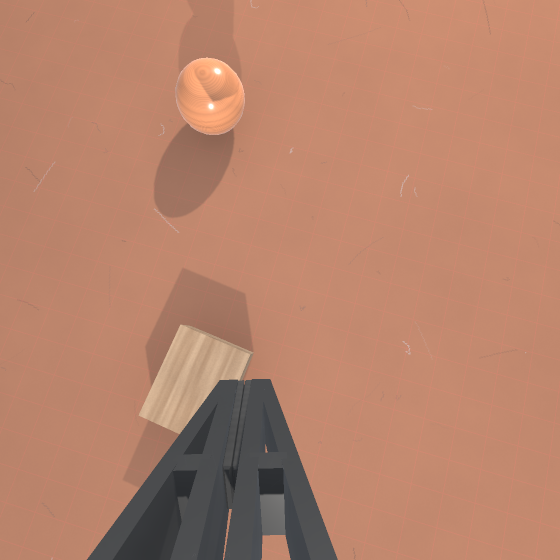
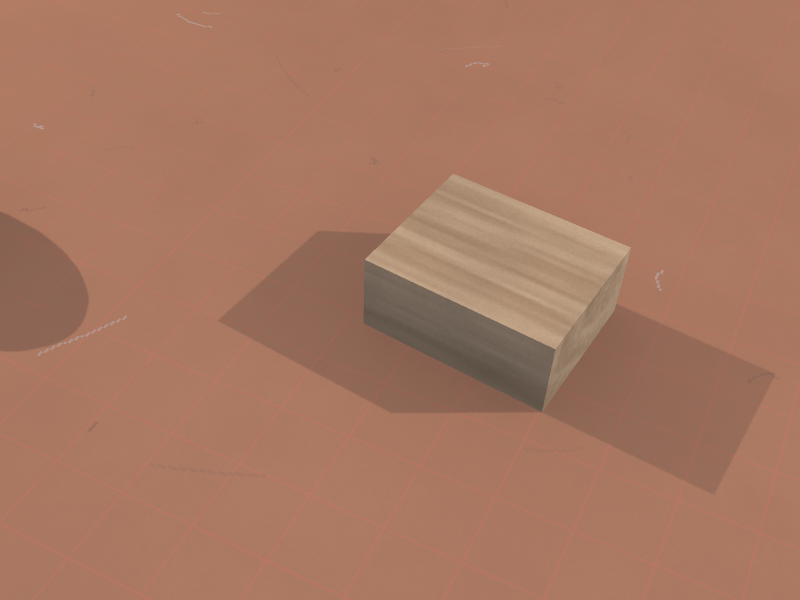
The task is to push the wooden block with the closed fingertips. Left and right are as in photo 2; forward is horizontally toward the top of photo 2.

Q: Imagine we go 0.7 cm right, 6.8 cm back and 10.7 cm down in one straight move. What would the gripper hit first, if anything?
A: The wooden block
